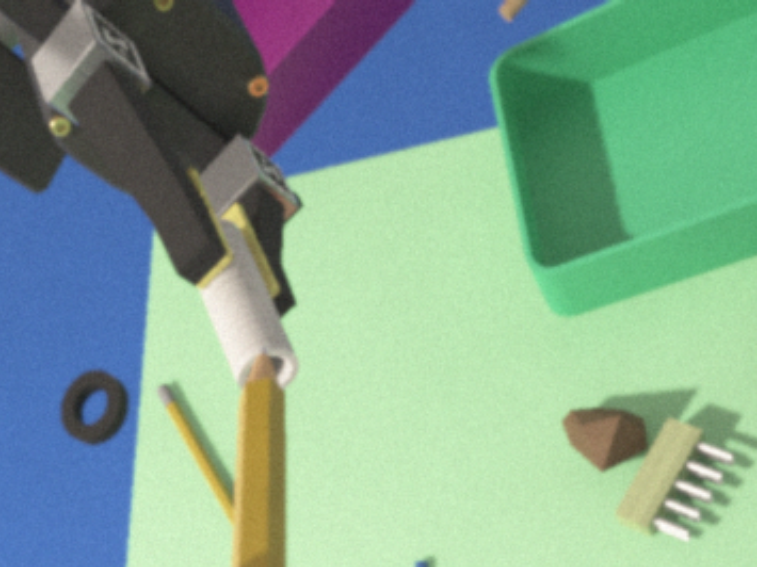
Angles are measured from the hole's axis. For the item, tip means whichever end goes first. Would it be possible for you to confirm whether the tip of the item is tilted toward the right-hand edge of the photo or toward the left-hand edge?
It is tilted toward the right-hand edge.

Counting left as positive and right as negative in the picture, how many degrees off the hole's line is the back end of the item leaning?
13°

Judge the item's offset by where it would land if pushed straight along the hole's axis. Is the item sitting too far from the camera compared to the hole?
No

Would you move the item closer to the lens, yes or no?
No

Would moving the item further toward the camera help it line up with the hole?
No

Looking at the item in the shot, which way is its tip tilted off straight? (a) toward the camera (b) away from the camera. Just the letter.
b

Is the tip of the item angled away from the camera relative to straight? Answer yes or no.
yes

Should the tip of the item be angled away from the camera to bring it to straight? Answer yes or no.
no
